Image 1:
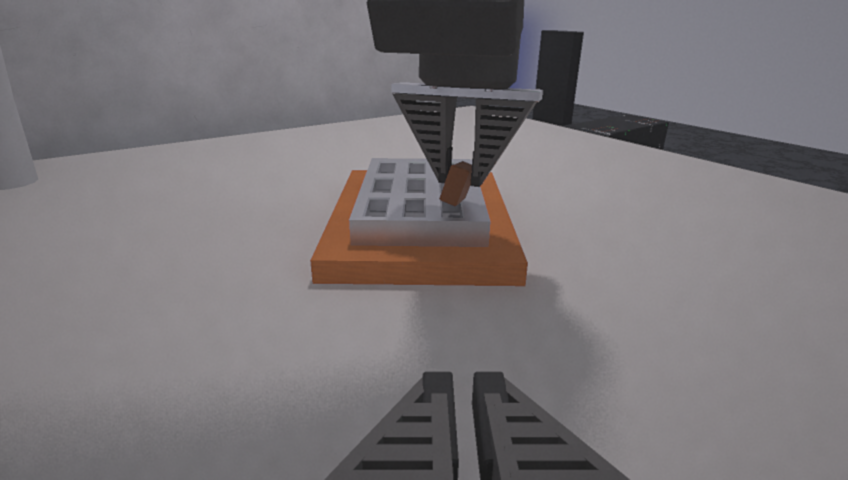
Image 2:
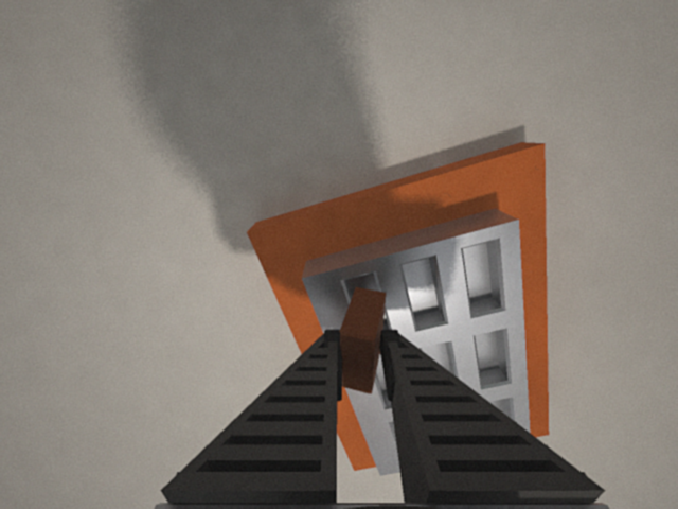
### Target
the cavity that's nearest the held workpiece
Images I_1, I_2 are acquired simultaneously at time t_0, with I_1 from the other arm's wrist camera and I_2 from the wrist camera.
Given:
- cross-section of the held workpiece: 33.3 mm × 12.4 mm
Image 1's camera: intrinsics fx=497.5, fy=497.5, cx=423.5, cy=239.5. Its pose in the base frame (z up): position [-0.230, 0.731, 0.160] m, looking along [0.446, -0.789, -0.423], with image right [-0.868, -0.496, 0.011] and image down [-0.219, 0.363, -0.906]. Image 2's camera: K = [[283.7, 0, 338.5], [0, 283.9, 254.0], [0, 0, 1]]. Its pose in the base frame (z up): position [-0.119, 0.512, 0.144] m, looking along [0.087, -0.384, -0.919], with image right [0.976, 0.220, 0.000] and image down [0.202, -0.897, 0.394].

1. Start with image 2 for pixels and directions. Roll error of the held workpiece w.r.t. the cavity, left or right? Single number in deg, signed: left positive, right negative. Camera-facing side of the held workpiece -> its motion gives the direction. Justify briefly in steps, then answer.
Across its leading end, its midline runs from [358, 315] to [381, 319]
Matched to the cavity, that would run from [358, 317] to [381, 317]
So it's rolled about 17° right
Final answer: -17

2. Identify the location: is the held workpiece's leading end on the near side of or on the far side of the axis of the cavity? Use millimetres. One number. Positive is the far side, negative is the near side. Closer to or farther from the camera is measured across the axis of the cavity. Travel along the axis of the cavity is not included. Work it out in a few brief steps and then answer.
Image 2: leading end at [369, 317], cavity at [368, 309]
Image 1: leading end at [452, 199], cavity at [452, 207]
Let g be the gap along the axis, d the offset away from image 2's camera, and s the offset to the right in image 2
s ≈ 0.0 mm
In image 2 it looks 3.3 mm out along the axis: 0.57 g + 0.82 d = 3.3
In image 1 it looks 5.3 mm out along the axis: 0.93 g + 0.36 d + 0.02 s = 5.3
Solving: g = 5.7 mm, d = 0.1 mm
Final answer: 0.1

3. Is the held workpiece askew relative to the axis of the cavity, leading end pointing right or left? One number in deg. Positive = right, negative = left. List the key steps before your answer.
Leading end at [369, 317]
20 mm back along its center line: [359, 355]
If it were straight, that would be at [375, 349]
The difference has a component of 16.5 px left
At about 2.66 px/mm, that's 16.5 / 2.66 = 6.2 mm
Its back end leans asin(6.2 / 20) = 18° that way, so its leading end points right
Final answer: 18

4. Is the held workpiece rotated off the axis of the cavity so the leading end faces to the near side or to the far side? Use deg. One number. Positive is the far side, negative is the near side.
-8
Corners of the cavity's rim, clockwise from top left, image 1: [441, 198], [460, 199], [463, 217], [443, 216]
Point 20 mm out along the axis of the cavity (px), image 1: [453, 179]
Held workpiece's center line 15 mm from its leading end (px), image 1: [460, 179]
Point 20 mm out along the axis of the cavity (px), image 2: [373, 339]
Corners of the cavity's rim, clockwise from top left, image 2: [343, 281], [373, 273], [391, 335], [364, 341]
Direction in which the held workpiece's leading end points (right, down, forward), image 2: [0.28, -0.54, 0.79]
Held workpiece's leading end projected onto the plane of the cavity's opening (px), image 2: [368, 309]
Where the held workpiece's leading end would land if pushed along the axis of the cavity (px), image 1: [452, 207]

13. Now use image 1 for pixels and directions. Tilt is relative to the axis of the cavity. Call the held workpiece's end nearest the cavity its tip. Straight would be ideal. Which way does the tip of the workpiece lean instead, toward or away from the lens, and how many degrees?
Toward the lens, 7°
